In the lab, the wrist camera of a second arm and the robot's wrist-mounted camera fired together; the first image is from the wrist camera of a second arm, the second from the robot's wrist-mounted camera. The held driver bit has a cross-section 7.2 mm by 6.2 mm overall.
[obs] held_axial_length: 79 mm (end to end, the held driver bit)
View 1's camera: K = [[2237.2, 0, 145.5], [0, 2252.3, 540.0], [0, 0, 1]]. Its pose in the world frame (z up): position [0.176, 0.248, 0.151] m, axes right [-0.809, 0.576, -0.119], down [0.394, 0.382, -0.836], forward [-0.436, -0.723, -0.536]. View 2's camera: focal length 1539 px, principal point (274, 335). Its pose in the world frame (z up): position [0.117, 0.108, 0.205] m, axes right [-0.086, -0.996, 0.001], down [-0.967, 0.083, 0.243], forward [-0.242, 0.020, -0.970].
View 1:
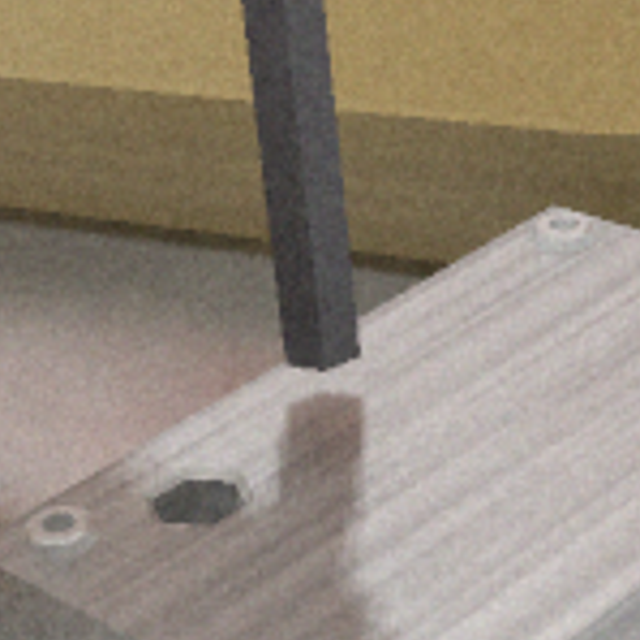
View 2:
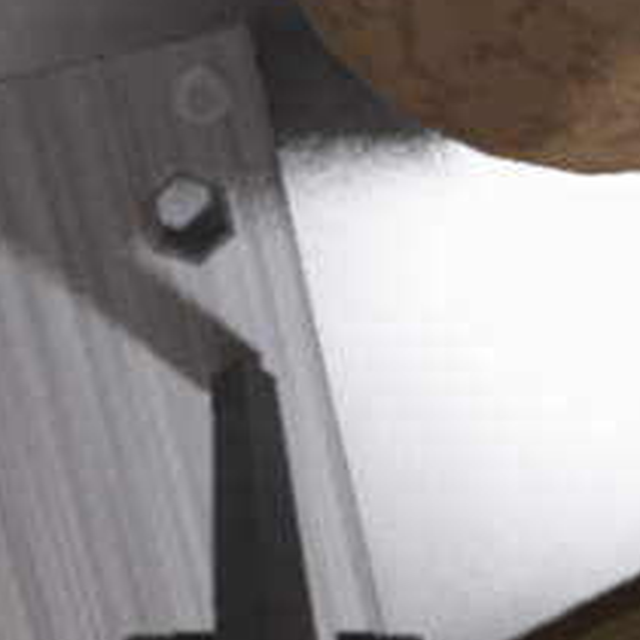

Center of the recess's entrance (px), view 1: (197, 495)
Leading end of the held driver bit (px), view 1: (322, 355)
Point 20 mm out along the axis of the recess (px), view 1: (169, 269)
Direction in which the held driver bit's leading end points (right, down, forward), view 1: [0.14, 0.85, 0.50]
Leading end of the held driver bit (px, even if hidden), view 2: (243, 392)
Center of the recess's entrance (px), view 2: (188, 219)
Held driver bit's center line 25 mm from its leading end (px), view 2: (250, 478)
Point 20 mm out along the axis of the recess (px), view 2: (175, 259)
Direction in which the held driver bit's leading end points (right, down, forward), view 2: [-0.04, -0.24, 0.97]
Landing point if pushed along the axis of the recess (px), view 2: (244, 380)
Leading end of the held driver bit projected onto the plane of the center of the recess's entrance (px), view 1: (326, 402)
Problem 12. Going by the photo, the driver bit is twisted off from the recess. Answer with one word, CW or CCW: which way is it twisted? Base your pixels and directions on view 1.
CW
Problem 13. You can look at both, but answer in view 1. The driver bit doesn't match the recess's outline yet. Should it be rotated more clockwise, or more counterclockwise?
It should be rotated more counterclockwise.
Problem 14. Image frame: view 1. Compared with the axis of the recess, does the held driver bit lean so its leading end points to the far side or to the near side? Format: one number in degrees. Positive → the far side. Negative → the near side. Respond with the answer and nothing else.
-2.0
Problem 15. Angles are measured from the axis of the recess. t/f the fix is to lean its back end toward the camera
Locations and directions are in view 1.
true
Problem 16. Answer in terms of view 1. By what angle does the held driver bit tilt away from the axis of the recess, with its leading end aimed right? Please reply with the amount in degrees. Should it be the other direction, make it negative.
1.3
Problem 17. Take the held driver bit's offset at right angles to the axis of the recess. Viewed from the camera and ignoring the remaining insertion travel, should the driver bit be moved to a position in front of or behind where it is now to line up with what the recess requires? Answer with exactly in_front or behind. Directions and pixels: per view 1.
in_front
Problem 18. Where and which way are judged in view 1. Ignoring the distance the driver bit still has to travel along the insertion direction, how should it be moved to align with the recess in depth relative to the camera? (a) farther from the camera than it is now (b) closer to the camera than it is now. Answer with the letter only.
b
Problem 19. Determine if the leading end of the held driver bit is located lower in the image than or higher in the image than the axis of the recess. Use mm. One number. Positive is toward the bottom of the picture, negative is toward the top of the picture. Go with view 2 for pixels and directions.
16
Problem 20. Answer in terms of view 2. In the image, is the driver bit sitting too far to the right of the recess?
Yes
